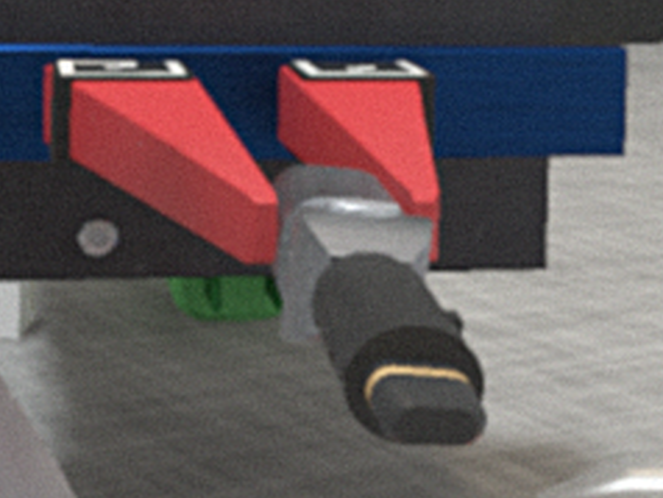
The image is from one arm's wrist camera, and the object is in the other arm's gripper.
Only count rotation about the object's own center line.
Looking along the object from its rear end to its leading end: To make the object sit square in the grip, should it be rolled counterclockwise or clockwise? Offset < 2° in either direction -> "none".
clockwise
